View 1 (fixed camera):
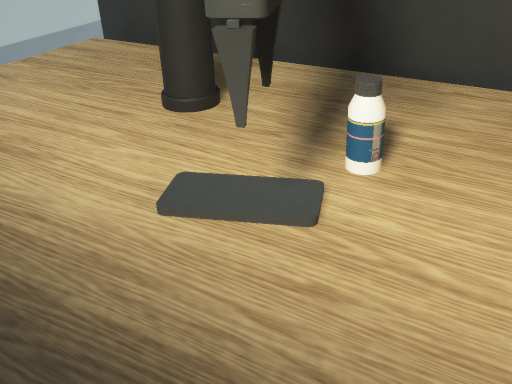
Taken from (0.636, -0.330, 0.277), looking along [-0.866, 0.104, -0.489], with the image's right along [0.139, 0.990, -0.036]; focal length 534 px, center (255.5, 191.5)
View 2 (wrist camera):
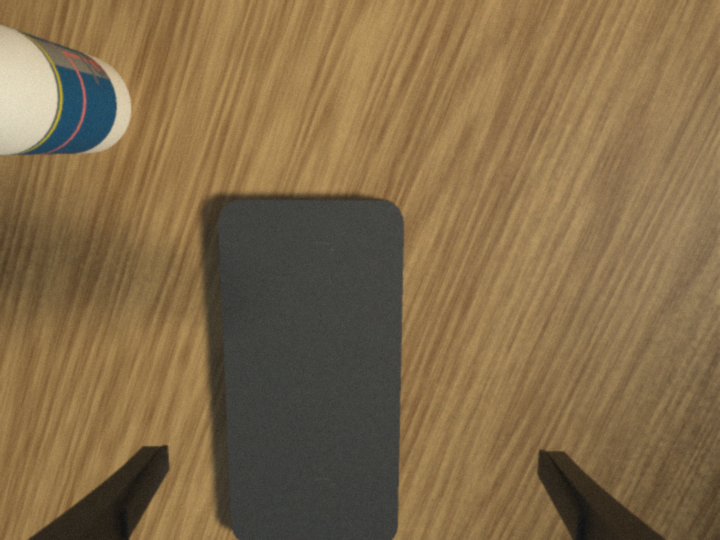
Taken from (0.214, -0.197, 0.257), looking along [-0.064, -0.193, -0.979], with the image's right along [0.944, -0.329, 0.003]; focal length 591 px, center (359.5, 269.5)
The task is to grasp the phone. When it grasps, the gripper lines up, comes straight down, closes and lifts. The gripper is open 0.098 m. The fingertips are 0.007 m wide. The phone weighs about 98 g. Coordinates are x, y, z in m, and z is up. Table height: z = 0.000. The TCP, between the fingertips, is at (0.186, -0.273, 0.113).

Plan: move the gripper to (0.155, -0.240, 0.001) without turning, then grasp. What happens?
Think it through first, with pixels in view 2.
Open fingertips: (152, 283) and (373, 286)
Their height above the table: 0.001 m
Way in: a finger hits the phone at (377, 283).
Answer: A finger hits the phone on the way in.

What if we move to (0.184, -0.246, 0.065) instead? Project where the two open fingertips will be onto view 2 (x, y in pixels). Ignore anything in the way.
(175, 316) and (466, 320)
